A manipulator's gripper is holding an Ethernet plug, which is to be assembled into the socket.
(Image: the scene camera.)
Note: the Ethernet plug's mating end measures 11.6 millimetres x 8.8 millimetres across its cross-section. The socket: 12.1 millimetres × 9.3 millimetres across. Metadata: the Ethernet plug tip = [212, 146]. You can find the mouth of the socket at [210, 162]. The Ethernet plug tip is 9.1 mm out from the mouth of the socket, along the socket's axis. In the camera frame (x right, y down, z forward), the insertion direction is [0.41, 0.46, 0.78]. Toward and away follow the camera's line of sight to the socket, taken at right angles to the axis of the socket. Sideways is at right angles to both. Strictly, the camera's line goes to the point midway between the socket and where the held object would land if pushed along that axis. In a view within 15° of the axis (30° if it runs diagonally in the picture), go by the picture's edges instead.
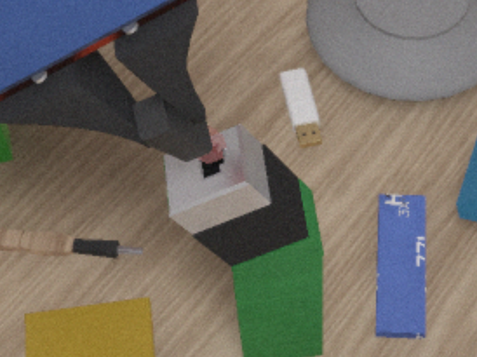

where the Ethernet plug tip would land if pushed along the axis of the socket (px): [224, 157]
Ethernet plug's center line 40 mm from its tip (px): [161, 121]
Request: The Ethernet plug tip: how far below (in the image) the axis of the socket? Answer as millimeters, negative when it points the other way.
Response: -4.8
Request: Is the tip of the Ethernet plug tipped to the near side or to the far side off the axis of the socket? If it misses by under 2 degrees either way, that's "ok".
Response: far side
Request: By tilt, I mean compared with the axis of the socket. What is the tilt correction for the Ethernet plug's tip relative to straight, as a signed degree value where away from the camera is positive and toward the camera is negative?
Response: -13°
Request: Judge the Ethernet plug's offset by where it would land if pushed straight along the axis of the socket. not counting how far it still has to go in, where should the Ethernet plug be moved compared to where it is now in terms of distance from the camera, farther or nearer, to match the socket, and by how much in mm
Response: farther, 3.6 mm
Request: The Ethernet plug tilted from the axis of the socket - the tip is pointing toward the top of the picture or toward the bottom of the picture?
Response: up
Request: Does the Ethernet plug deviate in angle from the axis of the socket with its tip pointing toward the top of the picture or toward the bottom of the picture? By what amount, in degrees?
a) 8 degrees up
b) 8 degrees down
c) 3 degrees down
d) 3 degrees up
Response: a
